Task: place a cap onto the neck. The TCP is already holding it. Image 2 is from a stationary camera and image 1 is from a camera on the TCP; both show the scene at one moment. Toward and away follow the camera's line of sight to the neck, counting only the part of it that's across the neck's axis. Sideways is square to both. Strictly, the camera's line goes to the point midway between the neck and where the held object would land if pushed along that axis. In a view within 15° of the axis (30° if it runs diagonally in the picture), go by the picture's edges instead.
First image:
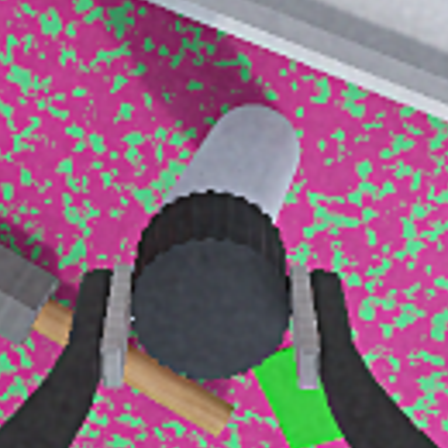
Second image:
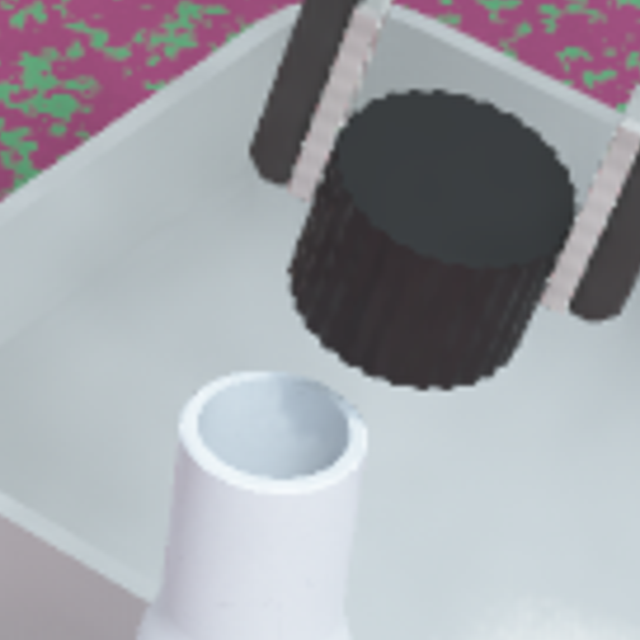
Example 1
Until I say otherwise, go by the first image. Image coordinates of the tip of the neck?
(172, 301)

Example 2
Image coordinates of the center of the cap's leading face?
(210, 259)

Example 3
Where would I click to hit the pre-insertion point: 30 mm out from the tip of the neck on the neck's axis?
(116, 407)

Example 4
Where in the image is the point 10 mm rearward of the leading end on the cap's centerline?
(210, 295)

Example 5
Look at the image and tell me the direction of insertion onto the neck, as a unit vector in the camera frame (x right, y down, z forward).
[0.21, -0.42, 0.88]

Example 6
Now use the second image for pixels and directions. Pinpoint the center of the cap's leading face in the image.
(405, 300)

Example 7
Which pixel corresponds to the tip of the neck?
(273, 428)

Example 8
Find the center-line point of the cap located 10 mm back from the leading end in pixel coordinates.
(441, 213)

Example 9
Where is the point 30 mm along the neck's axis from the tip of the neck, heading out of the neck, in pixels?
(313, 126)

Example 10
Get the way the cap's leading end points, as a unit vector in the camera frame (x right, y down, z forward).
[-0.19, 0.63, 0.75]

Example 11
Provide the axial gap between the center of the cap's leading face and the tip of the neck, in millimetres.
7.9 mm

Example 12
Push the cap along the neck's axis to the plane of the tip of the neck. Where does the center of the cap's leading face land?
(394, 375)

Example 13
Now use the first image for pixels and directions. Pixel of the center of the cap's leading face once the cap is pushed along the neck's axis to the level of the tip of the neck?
(222, 237)

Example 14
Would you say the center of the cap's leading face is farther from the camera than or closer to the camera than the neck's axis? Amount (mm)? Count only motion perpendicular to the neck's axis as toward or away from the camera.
closer, 12.3 mm

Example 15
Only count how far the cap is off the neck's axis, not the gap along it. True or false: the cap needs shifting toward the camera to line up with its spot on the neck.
False

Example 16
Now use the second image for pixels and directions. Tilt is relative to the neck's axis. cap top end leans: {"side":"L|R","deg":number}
{"side":"R","deg":10}

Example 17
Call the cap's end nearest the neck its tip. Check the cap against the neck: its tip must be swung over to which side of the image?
Right
